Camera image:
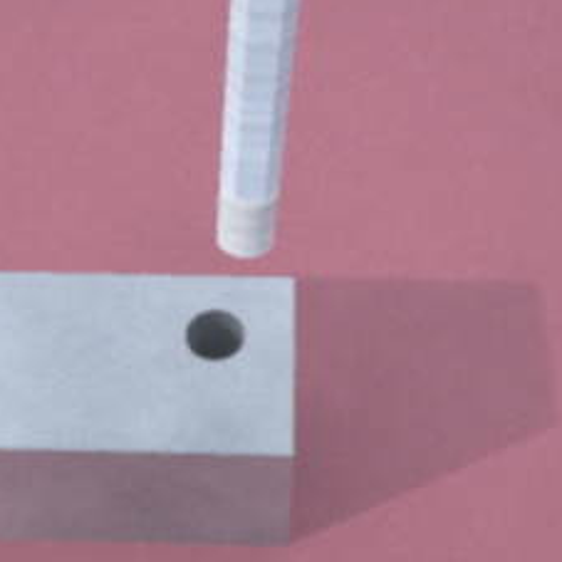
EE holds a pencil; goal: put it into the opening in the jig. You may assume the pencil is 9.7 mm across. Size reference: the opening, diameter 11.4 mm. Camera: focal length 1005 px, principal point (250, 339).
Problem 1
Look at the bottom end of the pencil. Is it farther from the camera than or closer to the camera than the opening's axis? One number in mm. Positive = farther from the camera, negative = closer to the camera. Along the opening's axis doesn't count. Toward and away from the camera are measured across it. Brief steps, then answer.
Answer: Leading end at (244, 243), opening at (215, 334)
Gap along the axis ≈ 21.9 mm
Pushed straight in, it lands at (245, 313)
Its miss has a component of 20.5 px farther from the camera
Scale that way ≈ 4.42 px/mm
Offset = 20.5 / 4.42 = 4.6 mm
Final answer: +4.6
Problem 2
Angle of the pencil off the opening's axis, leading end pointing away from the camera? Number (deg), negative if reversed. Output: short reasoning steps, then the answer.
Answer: Leading end at (244, 243)
30 mm back along its center line: (257, 91)
If it were straight, that would be at (244, 119)
The difference has a component of 31.1 px farther from the camera
At about 4.85 px/mm, that's 31.1 / 4.85 = 6.4 mm
Its tail end leans asin(6.4 / 30) = 12° that way, so its leading end points closer to the camera
Final answer: -12
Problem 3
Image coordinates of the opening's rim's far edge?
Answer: (214, 309)
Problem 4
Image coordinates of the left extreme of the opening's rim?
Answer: (185, 335)
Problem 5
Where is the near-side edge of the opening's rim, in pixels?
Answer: (215, 360)
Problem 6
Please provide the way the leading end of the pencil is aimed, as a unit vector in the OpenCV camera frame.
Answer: [-0.07, 0.70, 0.71]
